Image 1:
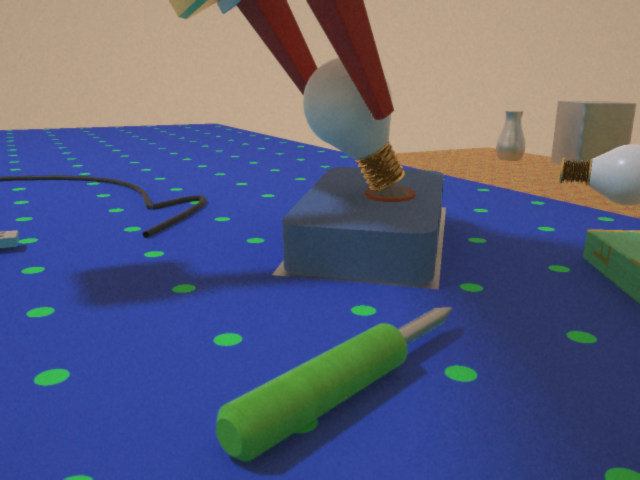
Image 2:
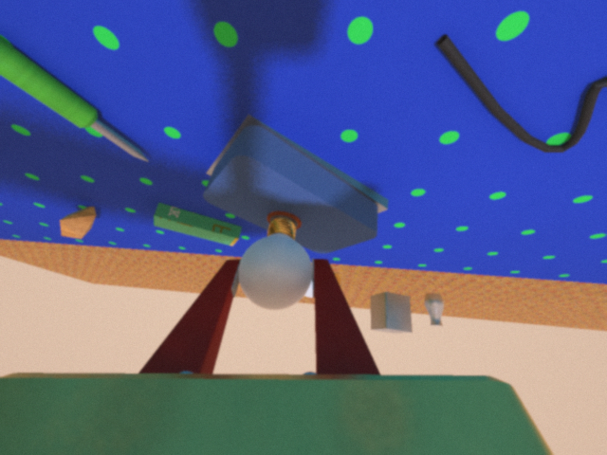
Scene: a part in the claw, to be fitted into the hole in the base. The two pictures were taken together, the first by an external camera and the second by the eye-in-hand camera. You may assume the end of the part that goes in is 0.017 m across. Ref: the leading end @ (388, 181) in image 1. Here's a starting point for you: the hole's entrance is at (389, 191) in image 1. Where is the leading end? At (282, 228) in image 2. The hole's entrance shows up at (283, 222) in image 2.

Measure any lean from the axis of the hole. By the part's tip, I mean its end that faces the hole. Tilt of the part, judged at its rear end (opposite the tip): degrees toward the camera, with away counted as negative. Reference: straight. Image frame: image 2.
28°
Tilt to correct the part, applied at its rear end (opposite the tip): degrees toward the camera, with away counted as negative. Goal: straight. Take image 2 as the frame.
-28°
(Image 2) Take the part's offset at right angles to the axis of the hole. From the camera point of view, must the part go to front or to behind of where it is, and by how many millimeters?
To behind, 1.1 mm
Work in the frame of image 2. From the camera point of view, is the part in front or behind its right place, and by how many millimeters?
In front, 1.1 mm
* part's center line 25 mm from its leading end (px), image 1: (362, 131)
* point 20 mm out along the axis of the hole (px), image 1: (391, 146)
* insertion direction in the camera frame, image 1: [0.01, 0.94, 0.34]
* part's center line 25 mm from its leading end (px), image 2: (278, 254)
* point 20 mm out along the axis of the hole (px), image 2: (277, 251)
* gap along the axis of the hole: 4.7 mm
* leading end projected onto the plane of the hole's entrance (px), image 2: (283, 221)
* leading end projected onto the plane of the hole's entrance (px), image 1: (387, 192)
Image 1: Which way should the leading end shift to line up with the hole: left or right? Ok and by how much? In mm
1.0 mm right
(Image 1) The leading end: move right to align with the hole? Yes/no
yes
